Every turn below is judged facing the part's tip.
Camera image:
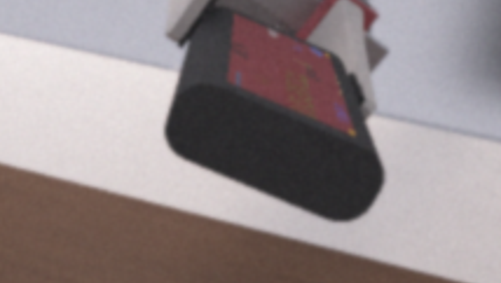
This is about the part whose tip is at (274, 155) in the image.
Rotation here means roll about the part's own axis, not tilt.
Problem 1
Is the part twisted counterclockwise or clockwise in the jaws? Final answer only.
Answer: Counterclockwise
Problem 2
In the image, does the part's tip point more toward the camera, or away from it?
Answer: Toward
